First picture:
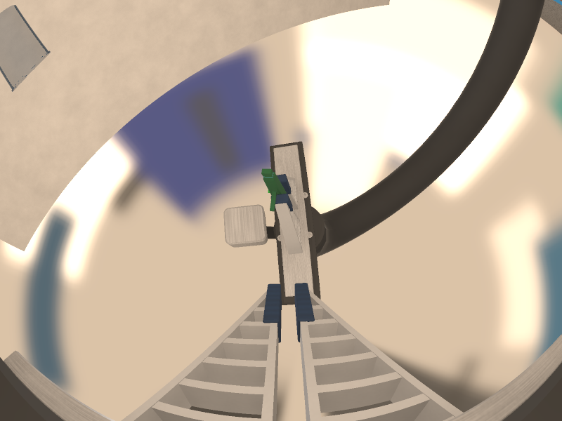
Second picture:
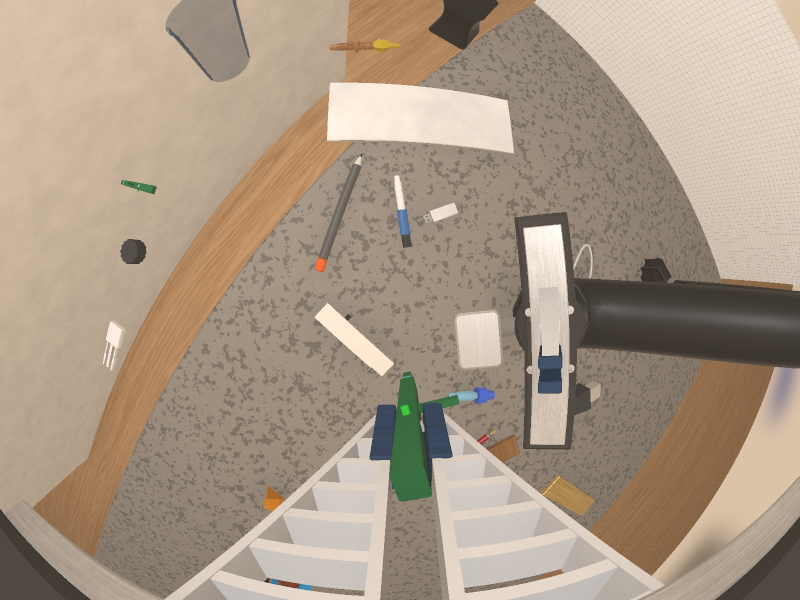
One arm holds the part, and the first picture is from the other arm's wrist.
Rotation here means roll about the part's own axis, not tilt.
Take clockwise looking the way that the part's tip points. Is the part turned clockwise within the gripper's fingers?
no

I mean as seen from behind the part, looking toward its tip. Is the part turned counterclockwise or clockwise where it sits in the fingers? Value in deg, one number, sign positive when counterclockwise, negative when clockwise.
12.0

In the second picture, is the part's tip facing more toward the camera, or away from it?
away

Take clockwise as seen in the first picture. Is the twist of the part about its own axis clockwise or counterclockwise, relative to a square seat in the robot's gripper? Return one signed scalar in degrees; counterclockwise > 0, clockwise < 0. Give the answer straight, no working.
-12.0
